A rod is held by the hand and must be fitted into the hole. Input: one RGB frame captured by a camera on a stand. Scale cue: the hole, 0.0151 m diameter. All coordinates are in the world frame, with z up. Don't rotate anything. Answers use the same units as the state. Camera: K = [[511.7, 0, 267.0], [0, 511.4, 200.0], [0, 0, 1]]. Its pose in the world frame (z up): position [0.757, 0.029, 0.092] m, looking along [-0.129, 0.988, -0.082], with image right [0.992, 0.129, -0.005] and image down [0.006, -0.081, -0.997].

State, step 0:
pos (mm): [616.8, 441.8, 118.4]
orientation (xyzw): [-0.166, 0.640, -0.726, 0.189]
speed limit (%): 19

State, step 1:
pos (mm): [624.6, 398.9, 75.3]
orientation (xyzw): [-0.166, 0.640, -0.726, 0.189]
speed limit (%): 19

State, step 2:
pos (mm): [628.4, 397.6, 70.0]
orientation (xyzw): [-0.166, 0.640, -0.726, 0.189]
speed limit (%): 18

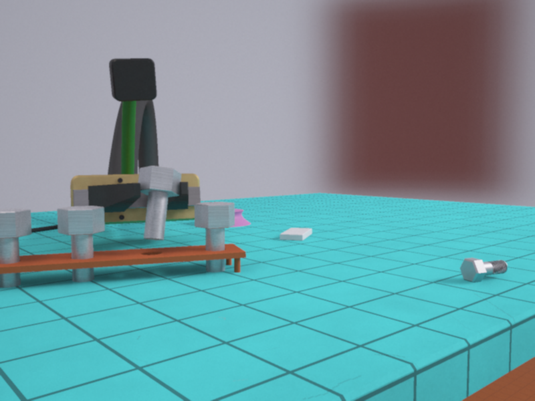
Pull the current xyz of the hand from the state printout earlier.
[628.4, 397.6, 70.0]
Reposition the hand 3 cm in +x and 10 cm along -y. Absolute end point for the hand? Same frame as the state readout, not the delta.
[658.4, 297.6, 70.0]
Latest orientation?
[-0.166, 0.640, -0.726, 0.189]
